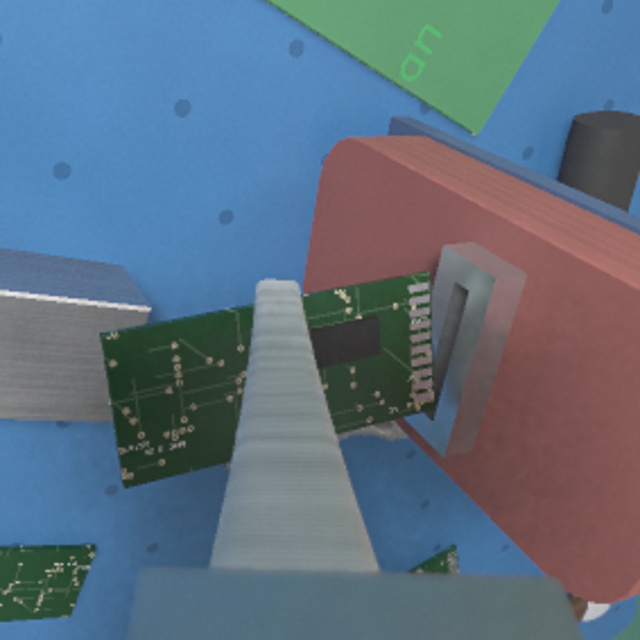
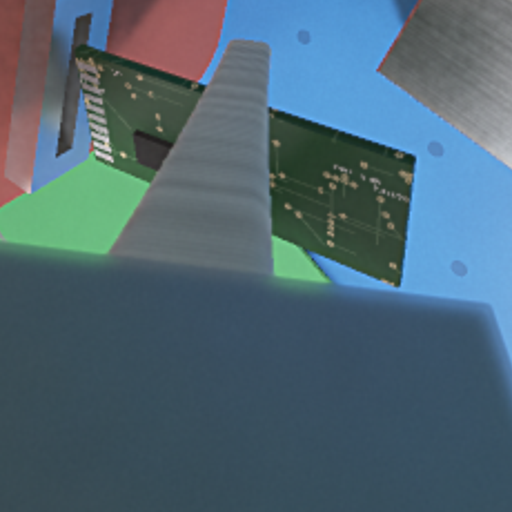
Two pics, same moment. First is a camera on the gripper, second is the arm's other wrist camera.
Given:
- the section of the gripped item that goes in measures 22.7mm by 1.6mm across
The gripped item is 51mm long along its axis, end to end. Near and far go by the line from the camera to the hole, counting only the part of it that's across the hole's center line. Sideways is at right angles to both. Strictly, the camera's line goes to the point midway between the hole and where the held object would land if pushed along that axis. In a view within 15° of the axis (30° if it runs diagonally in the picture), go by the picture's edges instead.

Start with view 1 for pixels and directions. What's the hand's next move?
Tilt the gripped item's tail end 3° toward the top of the picture and 7° toward the viewer, pivoting on its tip. Turn it 17° clockwise, as seen from its tail end. Move the gripped item 2 mm toward the bottom of the picture and 1 mm away from the viewer. Then guide it straight in.
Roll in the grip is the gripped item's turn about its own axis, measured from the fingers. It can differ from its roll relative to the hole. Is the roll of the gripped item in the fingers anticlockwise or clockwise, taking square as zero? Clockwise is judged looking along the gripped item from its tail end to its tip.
anticlockwise
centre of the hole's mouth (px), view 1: (443, 354)
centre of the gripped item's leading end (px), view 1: (430, 341)
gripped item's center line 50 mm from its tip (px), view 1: (121, 410)
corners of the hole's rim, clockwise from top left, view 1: (454, 281), (469, 291), (433, 421), (420, 409)
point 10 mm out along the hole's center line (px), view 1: (392, 363)
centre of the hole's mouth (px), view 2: (73, 86)
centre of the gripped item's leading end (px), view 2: (88, 104)
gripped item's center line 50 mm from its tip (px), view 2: (397, 222)
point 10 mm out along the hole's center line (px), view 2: (121, 113)
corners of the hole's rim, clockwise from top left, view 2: (75, 17), (92, 11), (72, 148), (55, 158)
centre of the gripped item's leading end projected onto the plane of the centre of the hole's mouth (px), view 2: (75, 97)
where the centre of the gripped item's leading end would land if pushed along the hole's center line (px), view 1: (443, 338)
